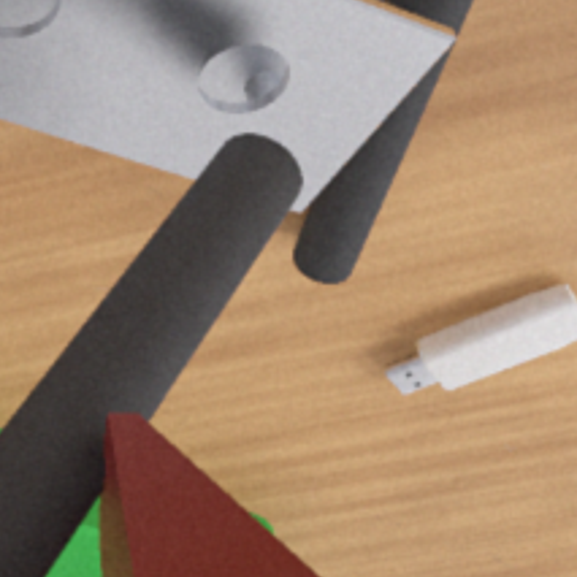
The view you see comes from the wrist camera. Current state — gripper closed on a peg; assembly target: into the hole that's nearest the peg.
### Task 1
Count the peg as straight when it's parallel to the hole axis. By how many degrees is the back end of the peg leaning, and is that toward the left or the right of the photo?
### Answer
29.8°, toward the left.

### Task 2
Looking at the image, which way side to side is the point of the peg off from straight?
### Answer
Right

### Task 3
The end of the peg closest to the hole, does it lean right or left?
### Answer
It leans right.

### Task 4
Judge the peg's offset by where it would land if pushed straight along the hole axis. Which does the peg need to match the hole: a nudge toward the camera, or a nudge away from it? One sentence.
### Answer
It needs a nudge toward the camera.

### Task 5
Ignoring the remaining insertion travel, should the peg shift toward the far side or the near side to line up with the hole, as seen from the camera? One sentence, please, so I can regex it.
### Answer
It should shift toward the near side.

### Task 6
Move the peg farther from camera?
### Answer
No

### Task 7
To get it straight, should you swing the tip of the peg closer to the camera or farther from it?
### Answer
closer

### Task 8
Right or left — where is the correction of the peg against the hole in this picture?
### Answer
Right

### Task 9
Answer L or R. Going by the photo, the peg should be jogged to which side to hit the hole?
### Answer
R
